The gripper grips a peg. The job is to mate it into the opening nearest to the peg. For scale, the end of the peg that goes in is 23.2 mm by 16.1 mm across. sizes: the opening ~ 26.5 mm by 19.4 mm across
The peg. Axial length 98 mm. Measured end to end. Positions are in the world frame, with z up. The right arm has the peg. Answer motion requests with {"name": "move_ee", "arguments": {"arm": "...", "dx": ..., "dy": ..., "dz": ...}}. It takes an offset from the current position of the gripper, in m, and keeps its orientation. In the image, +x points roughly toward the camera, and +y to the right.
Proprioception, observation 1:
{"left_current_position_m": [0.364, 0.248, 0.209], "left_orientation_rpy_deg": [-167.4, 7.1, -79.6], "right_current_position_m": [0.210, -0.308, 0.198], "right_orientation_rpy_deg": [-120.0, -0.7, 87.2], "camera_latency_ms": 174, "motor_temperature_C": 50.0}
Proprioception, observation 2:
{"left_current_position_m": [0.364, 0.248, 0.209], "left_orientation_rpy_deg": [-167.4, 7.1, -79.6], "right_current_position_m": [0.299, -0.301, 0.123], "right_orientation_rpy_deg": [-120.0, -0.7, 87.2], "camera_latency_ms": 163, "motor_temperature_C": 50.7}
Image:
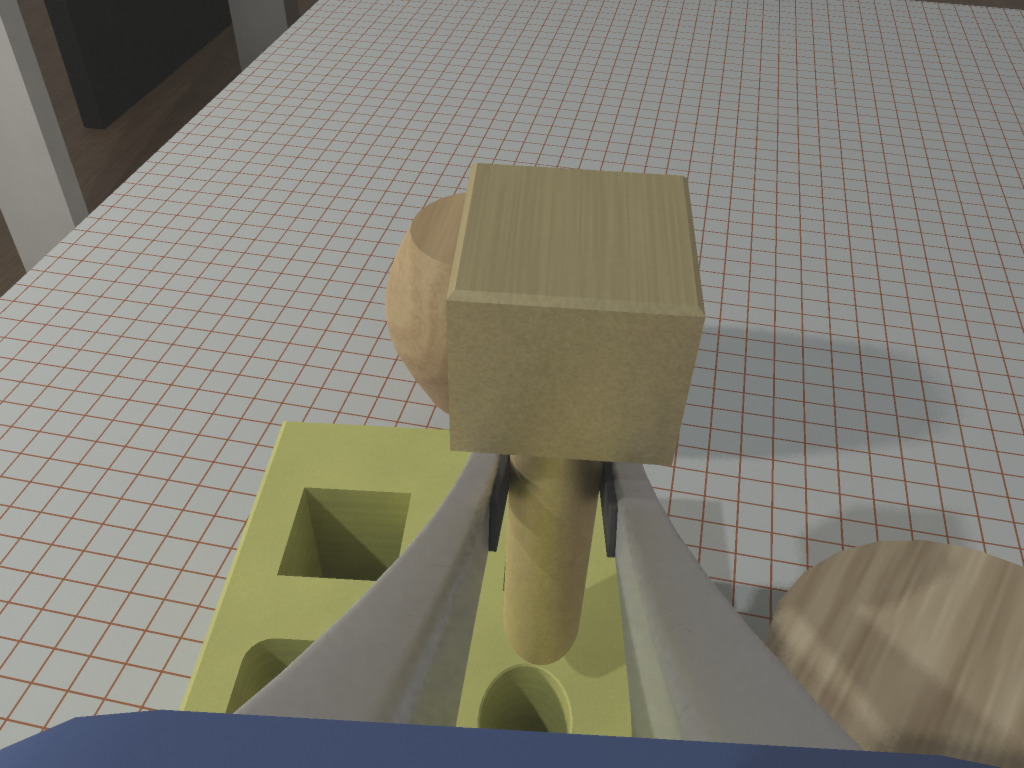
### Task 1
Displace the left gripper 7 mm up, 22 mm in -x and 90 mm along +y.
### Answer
{"name": "move_ee", "arguments": {"arm": "left", "dx": -0.022, "dy": 0.090, "dz": 0.007}}
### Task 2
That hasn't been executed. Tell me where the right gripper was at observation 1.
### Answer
[0.210, -0.308, 0.198]
